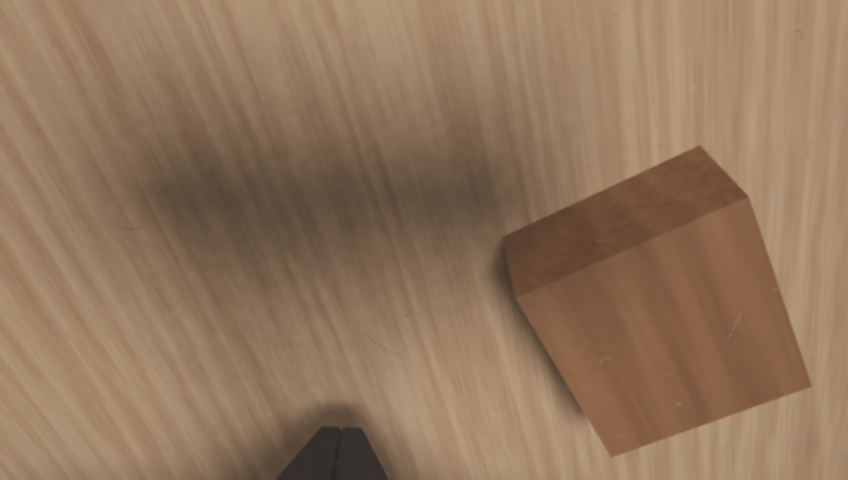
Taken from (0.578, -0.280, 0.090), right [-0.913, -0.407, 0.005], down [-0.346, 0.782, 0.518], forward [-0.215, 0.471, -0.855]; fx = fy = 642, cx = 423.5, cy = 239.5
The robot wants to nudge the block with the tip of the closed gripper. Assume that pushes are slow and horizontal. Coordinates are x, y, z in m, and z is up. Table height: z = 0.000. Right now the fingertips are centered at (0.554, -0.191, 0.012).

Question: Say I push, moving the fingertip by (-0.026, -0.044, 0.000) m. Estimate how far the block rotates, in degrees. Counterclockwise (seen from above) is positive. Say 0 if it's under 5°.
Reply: -25

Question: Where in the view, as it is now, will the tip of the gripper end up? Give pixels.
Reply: (602, 316)

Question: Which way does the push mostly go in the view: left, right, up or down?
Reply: right

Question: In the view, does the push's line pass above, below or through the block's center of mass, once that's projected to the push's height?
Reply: Above it

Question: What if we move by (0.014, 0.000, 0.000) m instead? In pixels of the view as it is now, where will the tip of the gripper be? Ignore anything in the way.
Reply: (269, 427)
